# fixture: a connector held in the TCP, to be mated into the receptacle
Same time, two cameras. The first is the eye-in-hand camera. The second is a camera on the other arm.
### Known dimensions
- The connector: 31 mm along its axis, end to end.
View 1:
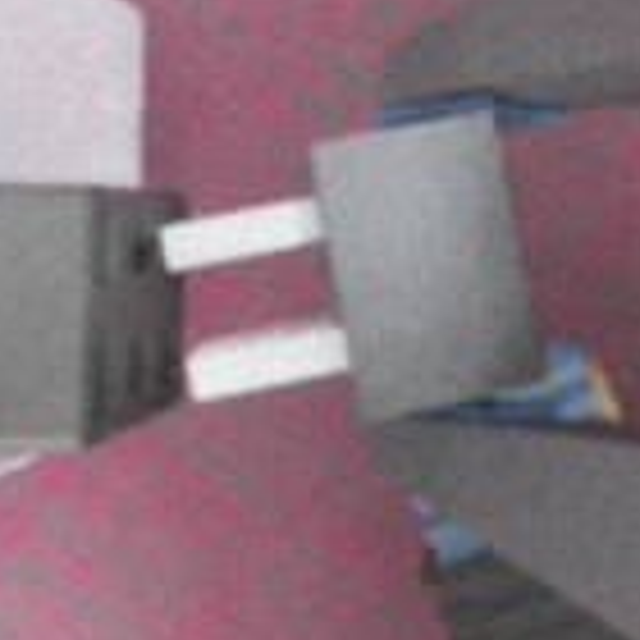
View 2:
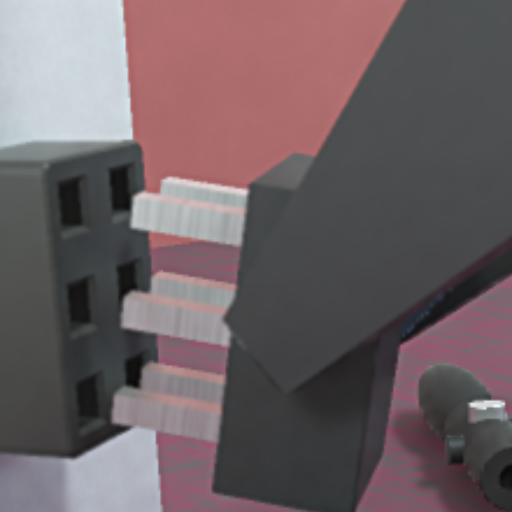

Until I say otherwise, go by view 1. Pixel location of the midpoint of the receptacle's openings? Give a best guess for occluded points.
(141, 307)

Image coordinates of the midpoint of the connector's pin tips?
(187, 308)

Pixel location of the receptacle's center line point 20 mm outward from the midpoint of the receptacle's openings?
(341, 311)

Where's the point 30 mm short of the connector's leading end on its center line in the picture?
(480, 248)

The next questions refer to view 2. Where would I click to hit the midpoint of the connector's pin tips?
(141, 298)

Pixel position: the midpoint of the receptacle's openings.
(108, 296)

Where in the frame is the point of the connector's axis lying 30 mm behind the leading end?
(381, 341)

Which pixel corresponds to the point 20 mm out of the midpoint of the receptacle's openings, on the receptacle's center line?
(254, 302)

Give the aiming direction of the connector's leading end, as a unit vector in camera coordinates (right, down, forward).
[-0.97, -0.19, 0.13]

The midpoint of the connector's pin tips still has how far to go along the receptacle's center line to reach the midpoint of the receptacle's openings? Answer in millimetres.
4.6 mm

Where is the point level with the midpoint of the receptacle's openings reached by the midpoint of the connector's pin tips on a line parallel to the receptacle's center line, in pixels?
(108, 297)

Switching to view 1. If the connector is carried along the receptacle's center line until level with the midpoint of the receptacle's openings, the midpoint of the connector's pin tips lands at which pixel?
(141, 307)

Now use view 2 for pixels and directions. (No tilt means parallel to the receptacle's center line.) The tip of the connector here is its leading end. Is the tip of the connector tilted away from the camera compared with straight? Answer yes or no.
no

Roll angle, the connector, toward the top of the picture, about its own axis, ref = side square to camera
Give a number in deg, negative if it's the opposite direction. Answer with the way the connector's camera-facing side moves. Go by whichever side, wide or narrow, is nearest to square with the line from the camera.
-15

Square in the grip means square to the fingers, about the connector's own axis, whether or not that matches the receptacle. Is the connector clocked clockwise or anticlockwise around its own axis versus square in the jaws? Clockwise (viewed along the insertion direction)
Anticlockwise

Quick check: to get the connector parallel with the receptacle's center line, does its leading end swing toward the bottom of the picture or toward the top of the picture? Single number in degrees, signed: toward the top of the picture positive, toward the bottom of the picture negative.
-8

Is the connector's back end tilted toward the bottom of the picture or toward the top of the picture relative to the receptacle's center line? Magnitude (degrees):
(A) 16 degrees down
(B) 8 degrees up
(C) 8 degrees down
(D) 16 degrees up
C
